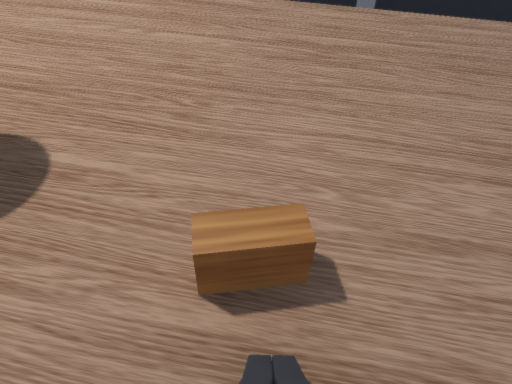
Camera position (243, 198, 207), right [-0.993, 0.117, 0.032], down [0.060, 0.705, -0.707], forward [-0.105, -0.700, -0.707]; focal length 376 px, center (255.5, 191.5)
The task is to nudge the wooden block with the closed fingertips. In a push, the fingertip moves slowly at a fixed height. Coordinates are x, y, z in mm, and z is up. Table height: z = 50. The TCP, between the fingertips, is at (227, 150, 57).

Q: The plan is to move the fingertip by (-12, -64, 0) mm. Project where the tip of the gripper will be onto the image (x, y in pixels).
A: (276, 242)

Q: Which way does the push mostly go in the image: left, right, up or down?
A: up

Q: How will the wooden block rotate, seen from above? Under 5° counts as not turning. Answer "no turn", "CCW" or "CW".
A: CCW
